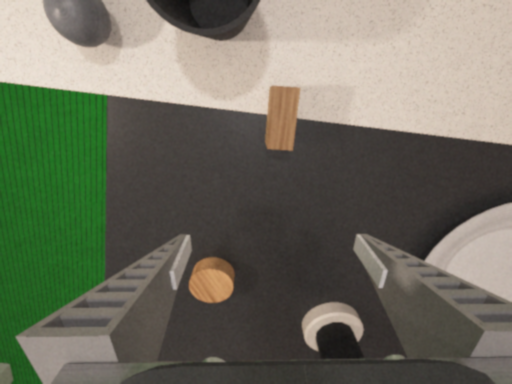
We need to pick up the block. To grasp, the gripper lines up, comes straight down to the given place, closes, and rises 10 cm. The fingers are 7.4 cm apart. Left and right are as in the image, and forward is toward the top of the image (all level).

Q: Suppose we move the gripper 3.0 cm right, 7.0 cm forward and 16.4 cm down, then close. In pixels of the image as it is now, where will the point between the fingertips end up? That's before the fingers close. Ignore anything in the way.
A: [290, 85]

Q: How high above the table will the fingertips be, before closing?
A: 0.4 cm

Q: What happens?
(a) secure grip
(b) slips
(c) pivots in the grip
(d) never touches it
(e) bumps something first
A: a

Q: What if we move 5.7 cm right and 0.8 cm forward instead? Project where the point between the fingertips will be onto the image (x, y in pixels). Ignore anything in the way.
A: [402, 225]

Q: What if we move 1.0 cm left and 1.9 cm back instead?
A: [252, 274]
